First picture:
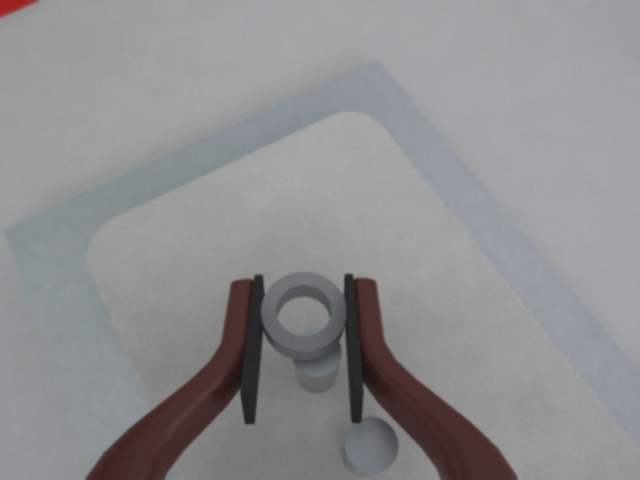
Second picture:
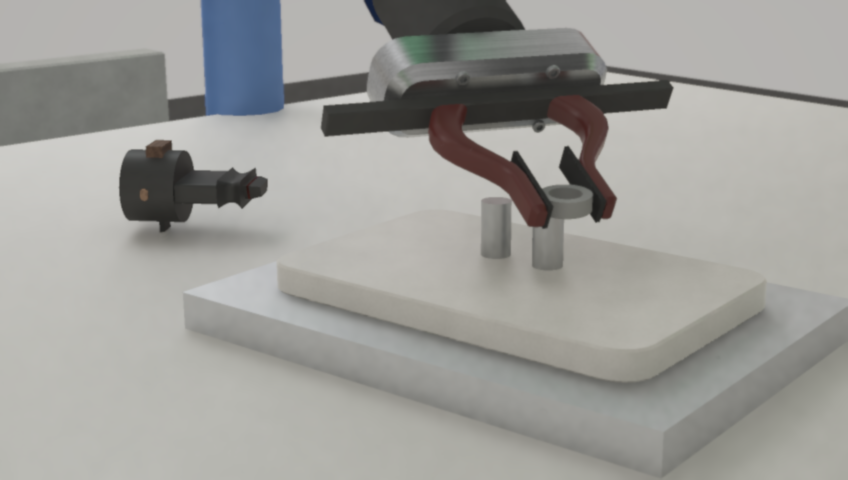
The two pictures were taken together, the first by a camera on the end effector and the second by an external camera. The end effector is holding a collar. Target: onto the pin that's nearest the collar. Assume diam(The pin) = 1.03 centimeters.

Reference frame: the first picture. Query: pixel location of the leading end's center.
[303, 320]
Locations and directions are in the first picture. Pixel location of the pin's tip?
[316, 351]
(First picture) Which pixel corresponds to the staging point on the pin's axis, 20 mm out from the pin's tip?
[316, 323]
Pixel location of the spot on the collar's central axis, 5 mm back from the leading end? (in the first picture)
[304, 311]
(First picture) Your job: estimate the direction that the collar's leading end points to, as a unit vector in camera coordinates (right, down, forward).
[-0.04, 0.52, 0.85]
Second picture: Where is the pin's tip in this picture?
[548, 210]
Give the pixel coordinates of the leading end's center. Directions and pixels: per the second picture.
[564, 210]
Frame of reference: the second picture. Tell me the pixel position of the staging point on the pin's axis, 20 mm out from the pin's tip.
[550, 149]
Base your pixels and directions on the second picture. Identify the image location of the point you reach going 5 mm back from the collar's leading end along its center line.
[565, 195]
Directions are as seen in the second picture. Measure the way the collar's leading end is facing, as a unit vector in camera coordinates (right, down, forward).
[0.00, 0.93, 0.38]
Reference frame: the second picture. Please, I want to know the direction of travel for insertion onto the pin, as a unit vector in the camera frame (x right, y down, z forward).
[0.00, 0.96, 0.28]
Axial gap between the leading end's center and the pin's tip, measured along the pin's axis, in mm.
1.3 mm
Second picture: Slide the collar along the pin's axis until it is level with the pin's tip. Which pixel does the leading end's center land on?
[564, 214]
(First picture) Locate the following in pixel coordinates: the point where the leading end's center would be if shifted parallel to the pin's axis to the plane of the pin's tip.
[303, 322]
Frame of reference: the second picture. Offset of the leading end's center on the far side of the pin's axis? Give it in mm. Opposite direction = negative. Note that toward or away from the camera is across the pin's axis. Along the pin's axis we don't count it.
-4.3
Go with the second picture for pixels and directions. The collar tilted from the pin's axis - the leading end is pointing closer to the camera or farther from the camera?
farther
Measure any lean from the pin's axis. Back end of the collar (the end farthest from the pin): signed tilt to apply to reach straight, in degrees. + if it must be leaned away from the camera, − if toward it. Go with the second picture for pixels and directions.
6°
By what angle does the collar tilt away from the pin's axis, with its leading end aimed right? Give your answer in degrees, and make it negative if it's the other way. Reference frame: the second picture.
-1
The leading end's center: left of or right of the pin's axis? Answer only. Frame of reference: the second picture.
right
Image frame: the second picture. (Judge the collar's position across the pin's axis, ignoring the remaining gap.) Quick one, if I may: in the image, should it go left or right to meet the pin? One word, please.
left
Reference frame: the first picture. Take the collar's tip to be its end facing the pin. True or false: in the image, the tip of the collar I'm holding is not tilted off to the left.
False
